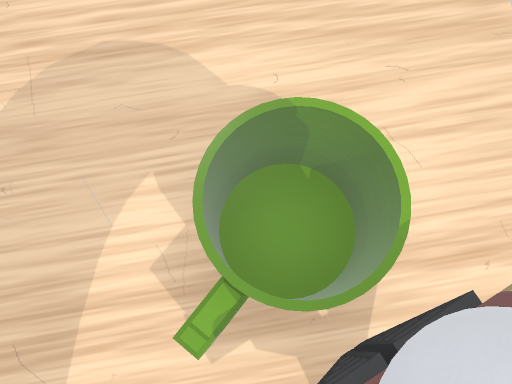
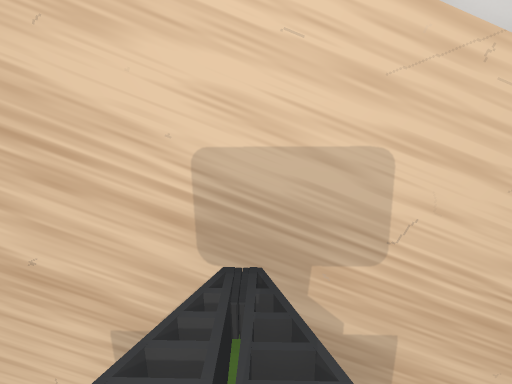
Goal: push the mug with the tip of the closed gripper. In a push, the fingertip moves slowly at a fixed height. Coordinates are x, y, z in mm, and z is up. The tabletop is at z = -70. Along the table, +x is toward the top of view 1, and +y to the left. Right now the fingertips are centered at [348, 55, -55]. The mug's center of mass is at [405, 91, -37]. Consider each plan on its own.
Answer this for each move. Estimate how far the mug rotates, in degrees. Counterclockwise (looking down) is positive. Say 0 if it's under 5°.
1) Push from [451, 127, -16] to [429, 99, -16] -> -13
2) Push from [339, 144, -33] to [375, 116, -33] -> 0
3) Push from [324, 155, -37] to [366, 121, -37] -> 0
